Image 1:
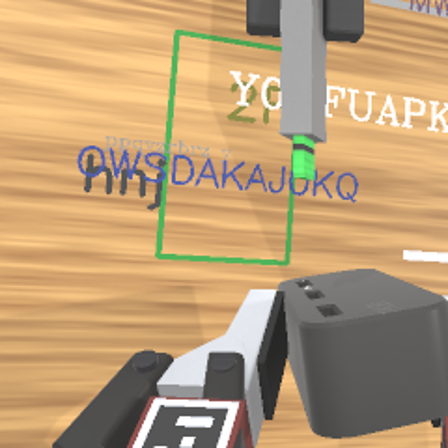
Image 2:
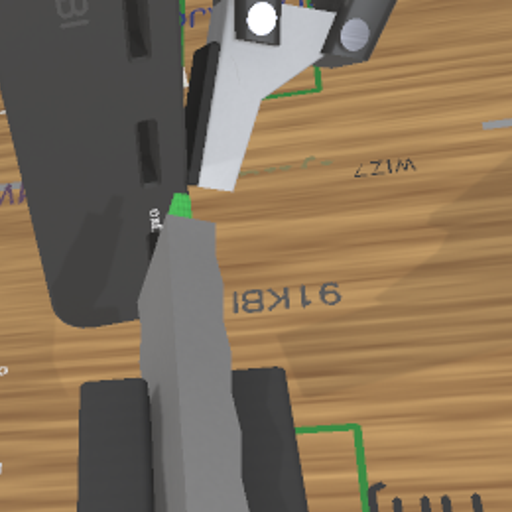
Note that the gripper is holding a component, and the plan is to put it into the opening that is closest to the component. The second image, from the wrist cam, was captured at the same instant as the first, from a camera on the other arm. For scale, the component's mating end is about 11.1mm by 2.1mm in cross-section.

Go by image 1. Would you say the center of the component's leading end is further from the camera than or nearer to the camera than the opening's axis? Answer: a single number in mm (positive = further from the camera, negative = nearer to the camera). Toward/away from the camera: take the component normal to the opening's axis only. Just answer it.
-5.7
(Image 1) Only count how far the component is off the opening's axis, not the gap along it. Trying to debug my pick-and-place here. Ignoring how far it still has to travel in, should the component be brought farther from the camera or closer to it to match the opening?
Farther
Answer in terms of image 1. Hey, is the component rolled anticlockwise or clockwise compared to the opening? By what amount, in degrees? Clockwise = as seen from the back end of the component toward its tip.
clockwise, 19 degrees
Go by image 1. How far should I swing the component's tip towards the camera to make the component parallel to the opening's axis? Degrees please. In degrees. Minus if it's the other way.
-1
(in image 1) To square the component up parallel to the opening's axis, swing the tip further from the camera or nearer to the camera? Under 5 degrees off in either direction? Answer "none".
none
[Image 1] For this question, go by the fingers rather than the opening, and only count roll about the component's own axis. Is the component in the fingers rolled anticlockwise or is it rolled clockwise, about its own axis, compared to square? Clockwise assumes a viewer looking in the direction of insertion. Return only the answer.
clockwise
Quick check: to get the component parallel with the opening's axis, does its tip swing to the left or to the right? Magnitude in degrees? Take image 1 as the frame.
right, 8 degrees
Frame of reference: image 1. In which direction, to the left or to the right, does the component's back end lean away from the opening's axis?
right
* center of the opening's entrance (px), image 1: (314, 294)
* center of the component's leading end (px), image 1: (304, 178)
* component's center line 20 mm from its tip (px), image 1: (304, 82)
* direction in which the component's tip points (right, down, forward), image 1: [0.00, 1.00, 0.01]
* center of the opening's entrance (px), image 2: (148, 154)
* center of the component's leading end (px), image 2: (171, 224)
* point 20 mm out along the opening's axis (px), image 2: (170, 233)
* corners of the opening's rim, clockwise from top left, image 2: (138, 124), (153, 121), (158, 183), (144, 186)
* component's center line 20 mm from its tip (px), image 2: (179, 327)
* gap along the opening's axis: 25.3 mm
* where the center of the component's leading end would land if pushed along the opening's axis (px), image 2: (143, 123)
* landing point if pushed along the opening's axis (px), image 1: (319, 297)
